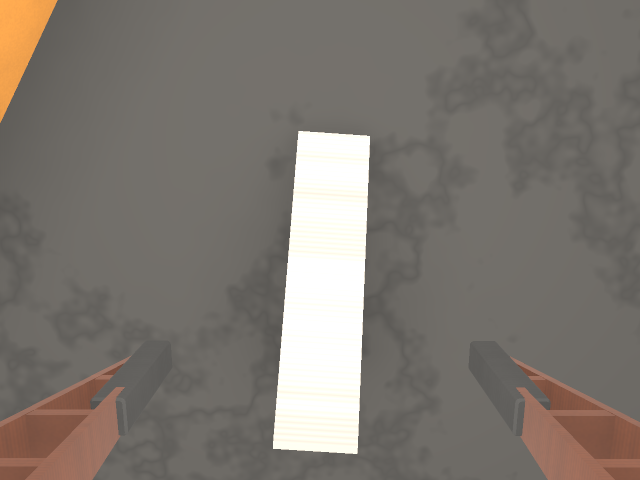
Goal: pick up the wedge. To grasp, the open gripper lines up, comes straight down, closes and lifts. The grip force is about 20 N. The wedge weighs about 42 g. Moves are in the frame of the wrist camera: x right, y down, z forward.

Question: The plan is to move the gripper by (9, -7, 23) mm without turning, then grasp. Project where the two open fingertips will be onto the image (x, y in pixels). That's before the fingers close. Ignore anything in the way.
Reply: (221, 315) and (472, 316)

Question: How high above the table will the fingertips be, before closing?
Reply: 11 mm

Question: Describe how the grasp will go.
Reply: It's held firmly, and lifts cleanly.
